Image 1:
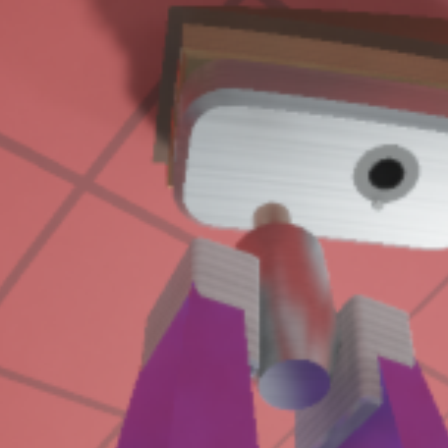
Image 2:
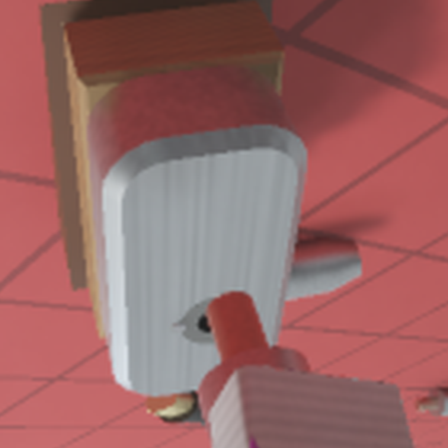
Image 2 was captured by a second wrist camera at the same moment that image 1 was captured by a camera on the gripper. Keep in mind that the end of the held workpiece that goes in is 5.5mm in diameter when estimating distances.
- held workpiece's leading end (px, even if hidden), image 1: (270, 215)
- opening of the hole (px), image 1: (386, 174)
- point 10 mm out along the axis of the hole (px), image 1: (399, 209)
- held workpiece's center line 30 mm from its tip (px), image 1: (291, 360)
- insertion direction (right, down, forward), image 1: [-0.06, -0.67, 0.74]
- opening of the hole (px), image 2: (217, 319)
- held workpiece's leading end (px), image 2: (228, 301)
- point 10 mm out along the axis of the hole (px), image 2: (236, 379)
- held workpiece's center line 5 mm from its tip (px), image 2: (239, 336)
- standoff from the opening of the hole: 11.3 mm
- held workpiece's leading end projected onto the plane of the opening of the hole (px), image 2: (204, 229)
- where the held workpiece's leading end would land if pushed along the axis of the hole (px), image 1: (265, 175)
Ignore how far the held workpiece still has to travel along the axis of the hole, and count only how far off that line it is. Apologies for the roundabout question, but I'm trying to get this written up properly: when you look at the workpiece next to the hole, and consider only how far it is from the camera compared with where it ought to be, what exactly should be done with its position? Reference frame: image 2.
Move it farther from the camera
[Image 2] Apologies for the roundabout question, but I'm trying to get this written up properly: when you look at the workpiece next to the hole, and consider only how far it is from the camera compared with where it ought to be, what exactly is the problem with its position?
It's too close to the camera
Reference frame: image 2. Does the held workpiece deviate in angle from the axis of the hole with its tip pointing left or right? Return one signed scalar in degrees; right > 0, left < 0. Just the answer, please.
0
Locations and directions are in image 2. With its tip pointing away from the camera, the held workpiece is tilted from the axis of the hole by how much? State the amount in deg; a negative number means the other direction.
0
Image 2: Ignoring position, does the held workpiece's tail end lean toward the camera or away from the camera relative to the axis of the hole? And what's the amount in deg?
0 degrees
